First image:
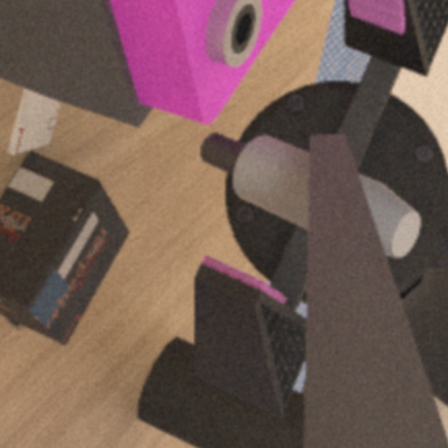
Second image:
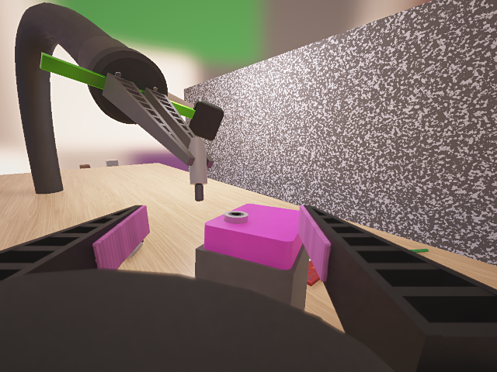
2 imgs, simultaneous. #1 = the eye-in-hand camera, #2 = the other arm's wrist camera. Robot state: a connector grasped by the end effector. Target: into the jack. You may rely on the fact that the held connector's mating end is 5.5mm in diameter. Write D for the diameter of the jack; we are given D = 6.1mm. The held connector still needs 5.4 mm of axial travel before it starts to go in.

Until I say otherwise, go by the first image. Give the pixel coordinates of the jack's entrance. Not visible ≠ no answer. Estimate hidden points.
x=243, y=28

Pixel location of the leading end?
x=208, y=146

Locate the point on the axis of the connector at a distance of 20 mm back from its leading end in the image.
x=298, y=186

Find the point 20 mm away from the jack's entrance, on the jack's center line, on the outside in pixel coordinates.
x=343, y=56

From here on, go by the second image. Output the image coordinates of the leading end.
x=199, y=201

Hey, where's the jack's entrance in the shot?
x=236, y=214

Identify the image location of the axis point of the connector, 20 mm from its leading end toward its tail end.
x=198, y=170

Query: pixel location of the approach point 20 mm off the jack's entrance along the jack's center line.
x=237, y=181

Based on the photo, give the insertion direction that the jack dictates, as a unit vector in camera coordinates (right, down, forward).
[-0.05, 0.99, 0.13]

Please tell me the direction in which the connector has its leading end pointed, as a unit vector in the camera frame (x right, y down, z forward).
[0.07, 0.99, -0.11]

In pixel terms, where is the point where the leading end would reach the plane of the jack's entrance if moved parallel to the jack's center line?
x=199, y=209

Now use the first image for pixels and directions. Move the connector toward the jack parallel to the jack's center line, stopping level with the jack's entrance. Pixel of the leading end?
x=181, y=137

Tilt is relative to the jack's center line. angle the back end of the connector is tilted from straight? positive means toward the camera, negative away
+15°

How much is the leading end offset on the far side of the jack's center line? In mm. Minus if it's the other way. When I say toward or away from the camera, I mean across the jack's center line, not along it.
-12

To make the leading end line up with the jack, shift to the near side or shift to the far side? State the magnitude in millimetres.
far side, 12 mm

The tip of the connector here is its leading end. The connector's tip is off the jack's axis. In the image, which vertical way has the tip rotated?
Up

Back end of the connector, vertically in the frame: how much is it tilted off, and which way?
3°, down

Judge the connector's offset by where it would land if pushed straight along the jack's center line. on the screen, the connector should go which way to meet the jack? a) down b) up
b
